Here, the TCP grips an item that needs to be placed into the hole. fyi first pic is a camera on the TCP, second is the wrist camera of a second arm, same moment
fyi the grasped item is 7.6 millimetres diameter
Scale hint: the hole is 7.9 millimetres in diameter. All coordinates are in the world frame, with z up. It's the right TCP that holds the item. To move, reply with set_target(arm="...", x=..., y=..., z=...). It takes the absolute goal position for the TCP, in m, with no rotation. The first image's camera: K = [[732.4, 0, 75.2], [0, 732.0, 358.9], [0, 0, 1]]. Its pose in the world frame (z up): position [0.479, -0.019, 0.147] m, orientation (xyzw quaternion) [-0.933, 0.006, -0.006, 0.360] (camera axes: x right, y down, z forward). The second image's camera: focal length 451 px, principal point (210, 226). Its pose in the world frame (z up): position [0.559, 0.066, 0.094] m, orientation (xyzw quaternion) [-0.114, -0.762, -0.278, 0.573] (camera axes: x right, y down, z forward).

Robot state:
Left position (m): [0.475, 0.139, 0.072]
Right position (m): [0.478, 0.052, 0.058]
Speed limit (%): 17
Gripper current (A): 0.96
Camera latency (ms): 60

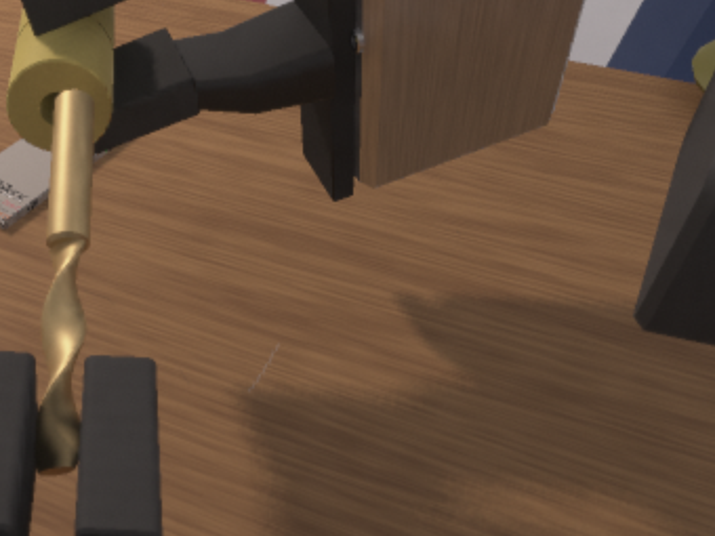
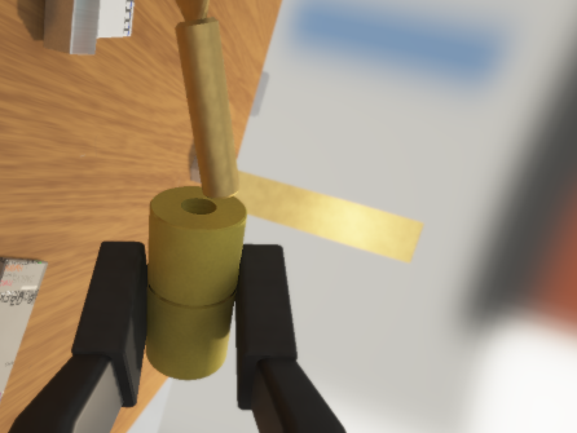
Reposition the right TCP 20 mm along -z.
set_target(arm="right", x=0.478, y=0.052, z=0.038)
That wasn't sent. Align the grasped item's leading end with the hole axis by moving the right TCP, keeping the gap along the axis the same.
set_target(arm="right", x=0.475, y=0.053, z=0.052)
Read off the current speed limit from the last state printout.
17%
